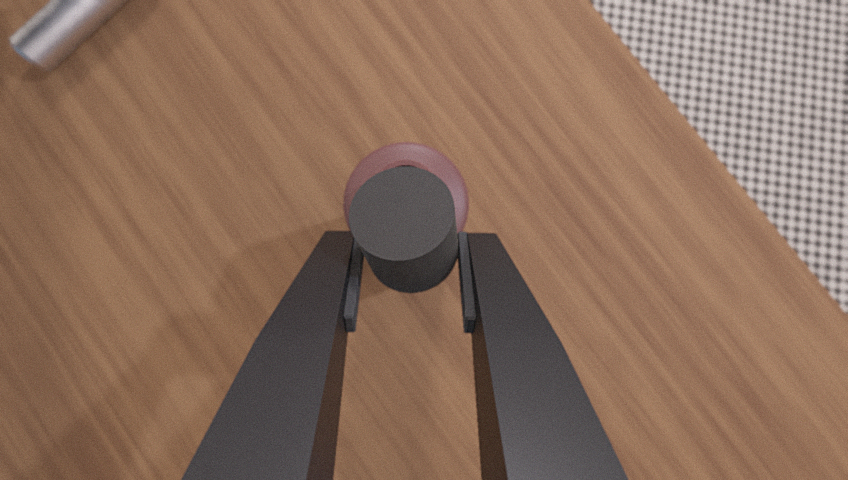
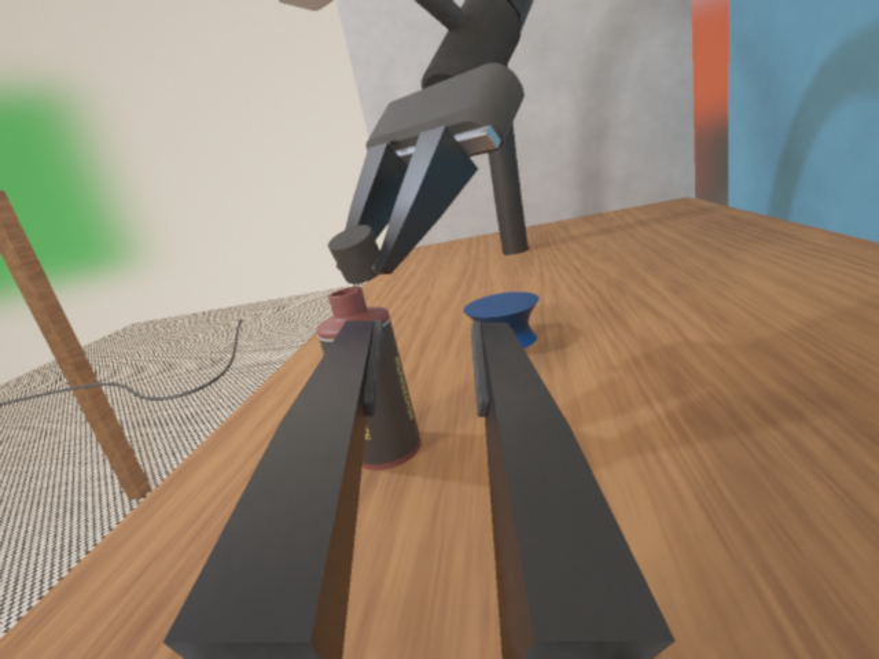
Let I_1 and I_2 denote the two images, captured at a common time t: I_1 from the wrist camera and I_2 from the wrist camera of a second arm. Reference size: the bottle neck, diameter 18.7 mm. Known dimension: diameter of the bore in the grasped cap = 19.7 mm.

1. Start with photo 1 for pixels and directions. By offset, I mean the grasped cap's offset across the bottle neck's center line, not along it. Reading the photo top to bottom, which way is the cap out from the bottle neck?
Toward the bottom
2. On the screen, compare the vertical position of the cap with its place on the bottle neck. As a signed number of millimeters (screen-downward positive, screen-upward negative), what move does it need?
-17.9 mm
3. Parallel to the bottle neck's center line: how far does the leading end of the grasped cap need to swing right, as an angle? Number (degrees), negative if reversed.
-7
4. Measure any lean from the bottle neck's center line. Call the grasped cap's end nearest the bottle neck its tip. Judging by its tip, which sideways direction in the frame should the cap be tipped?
Left
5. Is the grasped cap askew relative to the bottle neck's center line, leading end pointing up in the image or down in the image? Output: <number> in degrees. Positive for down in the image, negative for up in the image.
18
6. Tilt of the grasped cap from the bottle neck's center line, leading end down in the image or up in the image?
Down
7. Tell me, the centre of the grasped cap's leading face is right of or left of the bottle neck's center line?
Right
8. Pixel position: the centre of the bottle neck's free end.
(405, 190)
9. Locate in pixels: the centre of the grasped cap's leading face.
(412, 250)
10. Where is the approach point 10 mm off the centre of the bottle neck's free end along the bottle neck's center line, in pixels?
(405, 181)
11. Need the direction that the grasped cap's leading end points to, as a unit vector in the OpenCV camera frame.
[0.10, 0.43, 0.90]
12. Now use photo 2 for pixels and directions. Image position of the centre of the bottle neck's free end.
(344, 291)
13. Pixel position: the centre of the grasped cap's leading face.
(365, 271)
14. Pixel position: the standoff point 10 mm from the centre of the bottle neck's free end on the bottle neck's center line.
(339, 273)
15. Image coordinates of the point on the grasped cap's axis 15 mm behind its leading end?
(354, 248)
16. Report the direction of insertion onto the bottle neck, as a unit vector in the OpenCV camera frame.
[0.20, 0.92, 0.33]
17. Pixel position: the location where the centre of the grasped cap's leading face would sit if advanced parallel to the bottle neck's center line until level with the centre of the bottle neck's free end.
(368, 281)
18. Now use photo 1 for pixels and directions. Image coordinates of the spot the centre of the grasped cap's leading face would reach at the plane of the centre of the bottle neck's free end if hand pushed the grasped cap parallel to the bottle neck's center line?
(412, 252)
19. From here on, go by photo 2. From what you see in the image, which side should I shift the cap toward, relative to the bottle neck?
The left
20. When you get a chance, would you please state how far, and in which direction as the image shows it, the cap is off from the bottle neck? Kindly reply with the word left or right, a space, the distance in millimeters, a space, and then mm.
right 13.8 mm
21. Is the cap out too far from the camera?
Yes
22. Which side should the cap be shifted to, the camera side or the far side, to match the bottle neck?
The camera side, 11.6 mm.
